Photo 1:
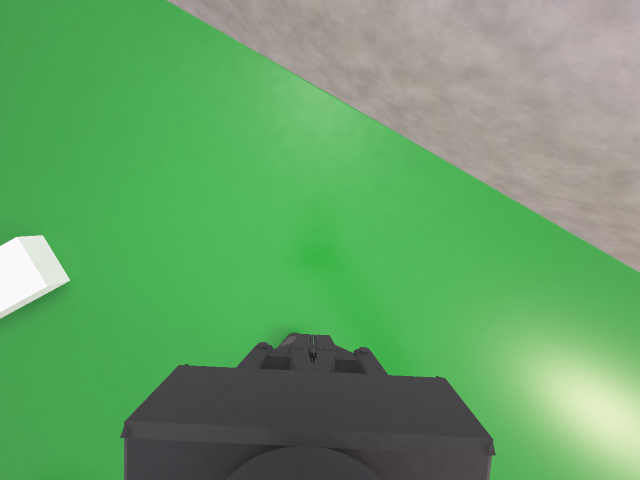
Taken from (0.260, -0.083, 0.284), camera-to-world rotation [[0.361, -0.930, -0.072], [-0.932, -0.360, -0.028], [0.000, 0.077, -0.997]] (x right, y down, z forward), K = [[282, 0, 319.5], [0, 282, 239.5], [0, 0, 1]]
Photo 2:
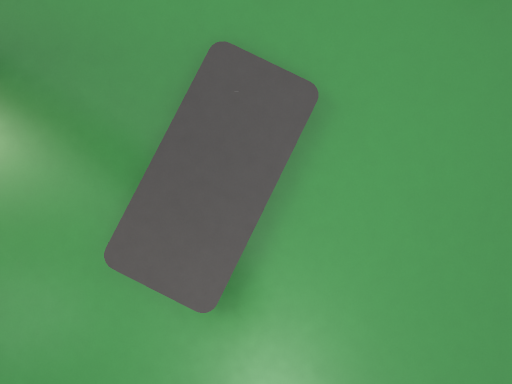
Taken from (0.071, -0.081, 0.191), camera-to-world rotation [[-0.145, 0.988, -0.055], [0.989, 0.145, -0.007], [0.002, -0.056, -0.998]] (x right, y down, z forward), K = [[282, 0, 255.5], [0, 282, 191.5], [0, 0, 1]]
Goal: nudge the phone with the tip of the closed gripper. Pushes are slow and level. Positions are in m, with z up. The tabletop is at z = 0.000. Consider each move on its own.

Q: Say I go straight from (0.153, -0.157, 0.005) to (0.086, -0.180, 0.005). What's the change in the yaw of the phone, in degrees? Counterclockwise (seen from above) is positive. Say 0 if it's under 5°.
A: -25

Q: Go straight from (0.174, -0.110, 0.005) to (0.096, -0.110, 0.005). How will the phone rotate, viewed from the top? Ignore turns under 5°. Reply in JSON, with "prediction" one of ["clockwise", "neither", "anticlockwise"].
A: {"prediction": "neither"}

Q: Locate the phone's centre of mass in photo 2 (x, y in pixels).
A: (214, 174)

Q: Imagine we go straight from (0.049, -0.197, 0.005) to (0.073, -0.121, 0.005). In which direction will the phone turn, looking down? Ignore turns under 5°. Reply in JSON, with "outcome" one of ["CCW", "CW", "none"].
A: {"outcome": "CCW"}

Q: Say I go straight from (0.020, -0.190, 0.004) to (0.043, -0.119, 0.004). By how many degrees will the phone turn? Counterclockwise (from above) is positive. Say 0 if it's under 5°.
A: -12

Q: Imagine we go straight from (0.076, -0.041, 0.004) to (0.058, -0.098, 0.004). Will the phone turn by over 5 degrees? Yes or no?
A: No

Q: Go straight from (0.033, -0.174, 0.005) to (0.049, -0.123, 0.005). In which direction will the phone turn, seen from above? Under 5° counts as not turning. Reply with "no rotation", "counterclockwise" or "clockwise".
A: no rotation

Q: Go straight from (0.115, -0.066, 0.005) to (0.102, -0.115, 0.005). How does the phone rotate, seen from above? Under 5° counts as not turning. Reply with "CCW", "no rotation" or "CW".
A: CW

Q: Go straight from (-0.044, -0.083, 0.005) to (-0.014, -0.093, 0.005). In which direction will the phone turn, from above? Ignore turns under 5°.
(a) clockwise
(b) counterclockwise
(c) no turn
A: c
